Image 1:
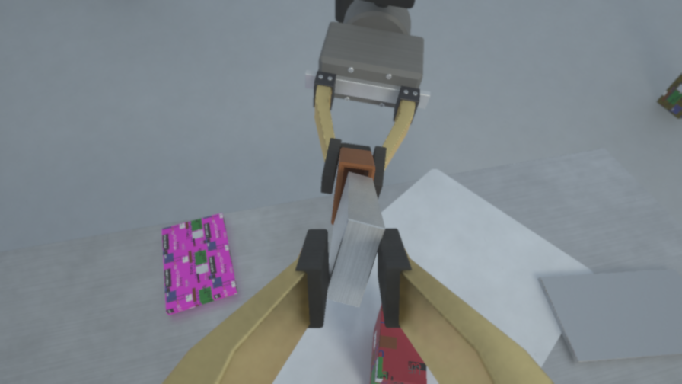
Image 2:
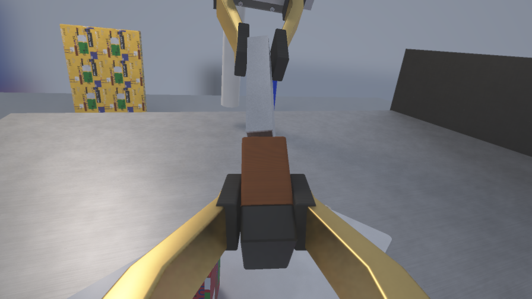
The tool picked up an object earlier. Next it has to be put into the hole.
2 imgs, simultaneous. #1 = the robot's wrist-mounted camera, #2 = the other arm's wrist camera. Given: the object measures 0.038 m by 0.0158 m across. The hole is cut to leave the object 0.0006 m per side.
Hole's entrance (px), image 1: (352, 196)
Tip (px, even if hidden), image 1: (352, 201)
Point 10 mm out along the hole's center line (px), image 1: (352, 202)
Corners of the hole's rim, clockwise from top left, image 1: (344, 167), (369, 171), (360, 223), (336, 220)
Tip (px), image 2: (262, 148)
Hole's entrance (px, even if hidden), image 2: (263, 160)
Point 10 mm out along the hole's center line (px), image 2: (262, 147)
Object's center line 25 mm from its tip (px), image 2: (261, 118)
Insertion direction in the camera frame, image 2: [0.04, 0.80, -0.60]
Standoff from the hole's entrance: 9.2 mm
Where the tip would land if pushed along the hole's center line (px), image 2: (263, 160)
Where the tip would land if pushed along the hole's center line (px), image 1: (352, 196)

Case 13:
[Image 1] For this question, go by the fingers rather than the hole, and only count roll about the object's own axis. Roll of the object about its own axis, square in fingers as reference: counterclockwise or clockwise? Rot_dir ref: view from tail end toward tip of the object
Clockwise

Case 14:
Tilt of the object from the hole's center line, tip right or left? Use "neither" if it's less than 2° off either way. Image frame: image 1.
neither

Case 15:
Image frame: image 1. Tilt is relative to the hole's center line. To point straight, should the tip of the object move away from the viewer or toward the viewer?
toward

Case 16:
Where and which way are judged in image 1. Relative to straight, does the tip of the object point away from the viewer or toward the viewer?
away

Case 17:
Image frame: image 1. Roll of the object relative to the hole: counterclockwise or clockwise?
Clockwise

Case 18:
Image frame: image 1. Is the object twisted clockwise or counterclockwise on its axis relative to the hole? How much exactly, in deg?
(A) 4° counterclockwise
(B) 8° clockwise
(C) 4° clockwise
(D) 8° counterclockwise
B

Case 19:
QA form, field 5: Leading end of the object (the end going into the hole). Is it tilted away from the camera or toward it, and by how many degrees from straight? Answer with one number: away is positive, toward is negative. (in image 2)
5°

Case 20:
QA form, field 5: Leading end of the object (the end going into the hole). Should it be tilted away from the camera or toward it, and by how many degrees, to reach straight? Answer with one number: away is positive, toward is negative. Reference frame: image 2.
-5°
